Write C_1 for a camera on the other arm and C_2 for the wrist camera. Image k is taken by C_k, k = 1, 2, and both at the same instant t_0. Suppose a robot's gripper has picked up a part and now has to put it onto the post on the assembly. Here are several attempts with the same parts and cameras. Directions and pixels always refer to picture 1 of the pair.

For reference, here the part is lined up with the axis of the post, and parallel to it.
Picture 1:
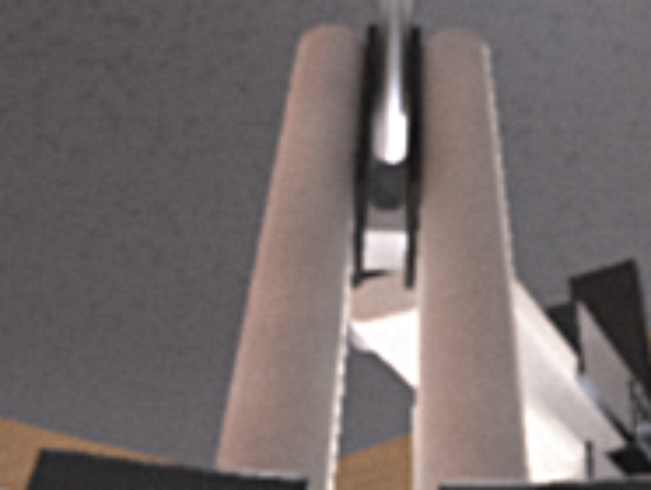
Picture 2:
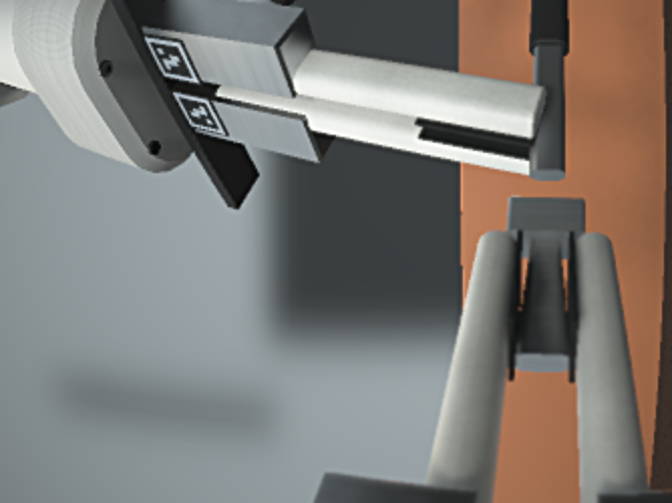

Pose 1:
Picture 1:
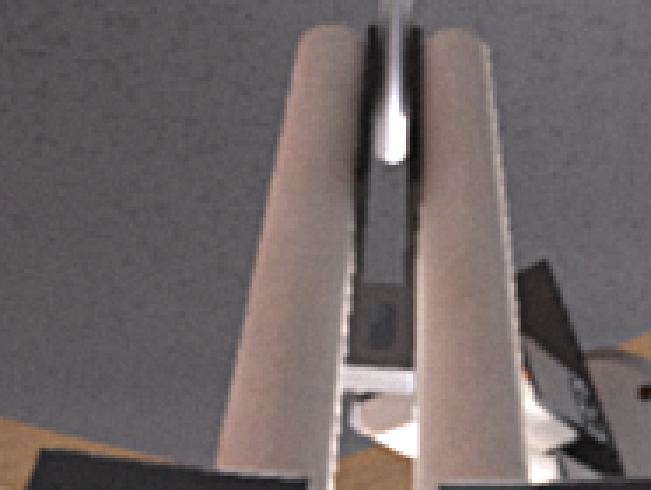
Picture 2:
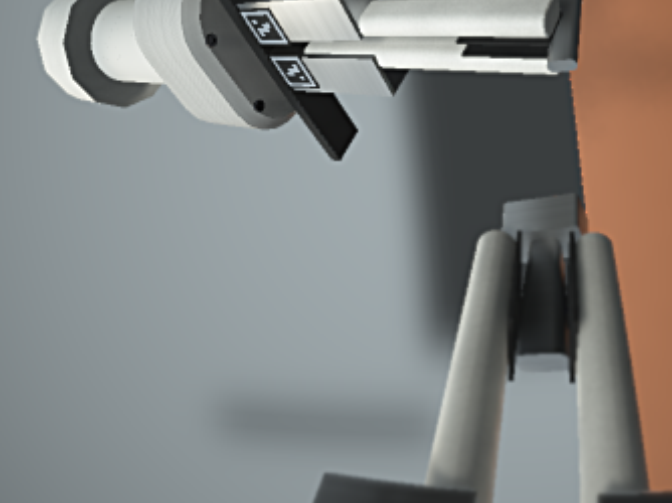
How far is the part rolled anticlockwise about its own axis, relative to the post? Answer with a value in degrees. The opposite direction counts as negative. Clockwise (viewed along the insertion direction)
2
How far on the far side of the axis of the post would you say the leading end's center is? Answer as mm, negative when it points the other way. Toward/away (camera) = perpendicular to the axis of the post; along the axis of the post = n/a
0
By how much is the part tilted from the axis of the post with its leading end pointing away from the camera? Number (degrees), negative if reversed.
-4
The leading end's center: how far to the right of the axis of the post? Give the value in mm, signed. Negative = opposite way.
0
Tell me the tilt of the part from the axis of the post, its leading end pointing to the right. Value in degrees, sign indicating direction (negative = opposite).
0
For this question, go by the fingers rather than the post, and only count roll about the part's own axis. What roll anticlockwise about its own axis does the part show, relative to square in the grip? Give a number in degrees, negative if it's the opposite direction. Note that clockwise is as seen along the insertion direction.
16
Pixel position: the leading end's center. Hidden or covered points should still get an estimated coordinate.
(381, 325)

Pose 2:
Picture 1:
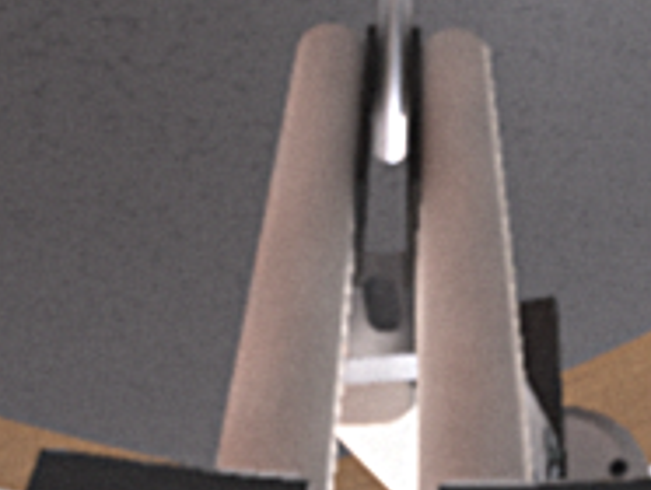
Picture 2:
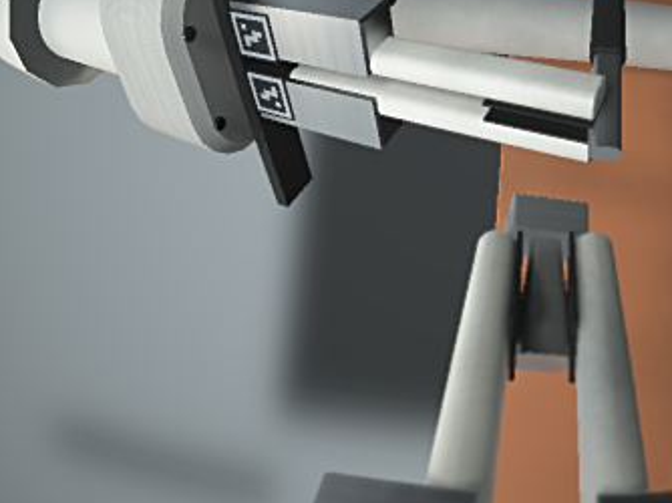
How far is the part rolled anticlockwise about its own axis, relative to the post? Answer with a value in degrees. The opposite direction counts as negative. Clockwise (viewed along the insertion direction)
-11
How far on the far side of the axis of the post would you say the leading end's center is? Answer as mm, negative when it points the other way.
-12
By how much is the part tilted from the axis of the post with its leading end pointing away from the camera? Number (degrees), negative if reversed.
-5
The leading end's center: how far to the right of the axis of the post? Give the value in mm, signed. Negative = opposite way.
0
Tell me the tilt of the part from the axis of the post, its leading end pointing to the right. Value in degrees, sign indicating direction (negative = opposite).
10
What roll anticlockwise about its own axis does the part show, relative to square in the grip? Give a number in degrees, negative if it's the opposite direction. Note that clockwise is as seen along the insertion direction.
-11
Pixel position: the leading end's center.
(381, 303)

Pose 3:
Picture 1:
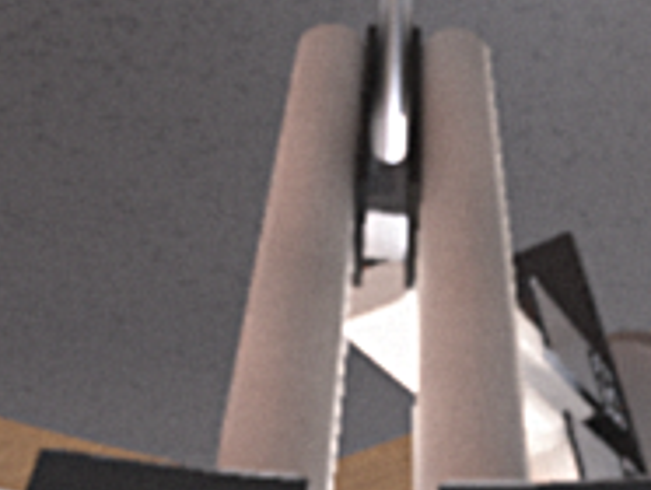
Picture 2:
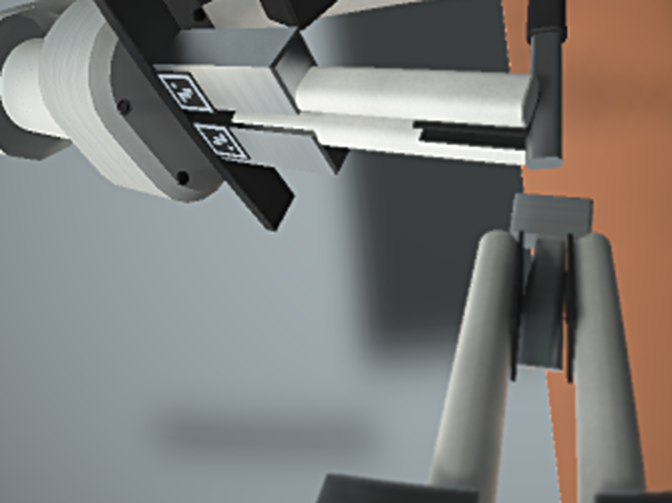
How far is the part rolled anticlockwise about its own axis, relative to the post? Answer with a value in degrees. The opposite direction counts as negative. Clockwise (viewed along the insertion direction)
-5
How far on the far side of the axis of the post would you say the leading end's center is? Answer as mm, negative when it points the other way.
3
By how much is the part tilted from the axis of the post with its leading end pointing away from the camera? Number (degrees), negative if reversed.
8
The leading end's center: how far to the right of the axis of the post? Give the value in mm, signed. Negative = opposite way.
-1
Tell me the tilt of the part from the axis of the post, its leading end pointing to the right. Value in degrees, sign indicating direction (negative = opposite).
14
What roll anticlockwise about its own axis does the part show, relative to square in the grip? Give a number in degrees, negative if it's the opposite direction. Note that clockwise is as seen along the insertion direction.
5
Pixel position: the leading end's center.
(377, 172)

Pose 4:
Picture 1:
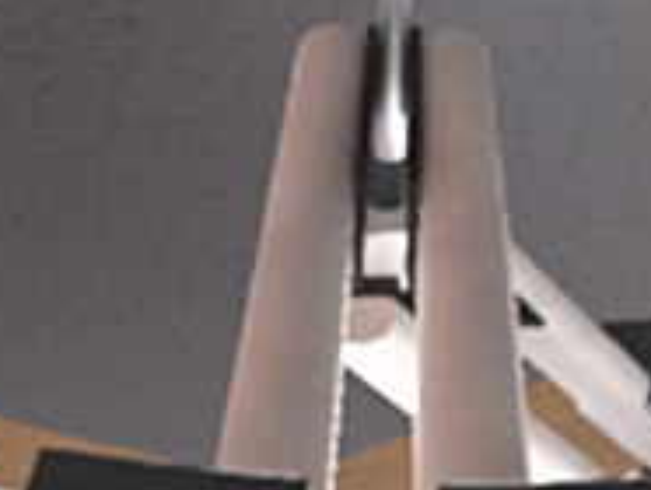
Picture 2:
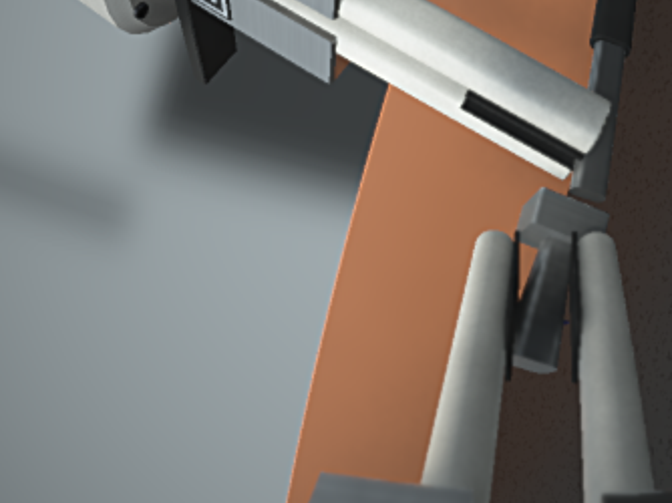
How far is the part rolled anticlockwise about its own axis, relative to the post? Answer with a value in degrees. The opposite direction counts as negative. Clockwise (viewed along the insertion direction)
-4
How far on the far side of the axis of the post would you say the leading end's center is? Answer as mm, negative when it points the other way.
-4
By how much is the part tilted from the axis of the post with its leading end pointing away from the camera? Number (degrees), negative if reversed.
3
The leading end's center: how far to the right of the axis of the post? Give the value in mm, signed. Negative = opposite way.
0
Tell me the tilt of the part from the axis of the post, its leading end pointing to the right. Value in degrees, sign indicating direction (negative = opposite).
0
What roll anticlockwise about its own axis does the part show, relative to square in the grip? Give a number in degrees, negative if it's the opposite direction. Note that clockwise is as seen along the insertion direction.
-23
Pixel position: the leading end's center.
(385, 185)
